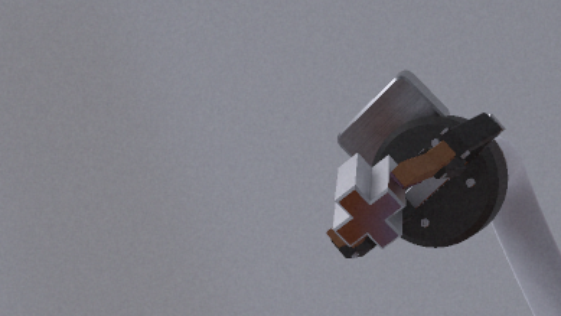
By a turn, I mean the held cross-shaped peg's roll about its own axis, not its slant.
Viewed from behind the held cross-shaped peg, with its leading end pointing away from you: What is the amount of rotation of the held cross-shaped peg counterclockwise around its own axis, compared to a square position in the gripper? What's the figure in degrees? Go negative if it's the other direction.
5.5
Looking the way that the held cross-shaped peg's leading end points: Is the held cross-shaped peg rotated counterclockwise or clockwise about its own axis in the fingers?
Counterclockwise
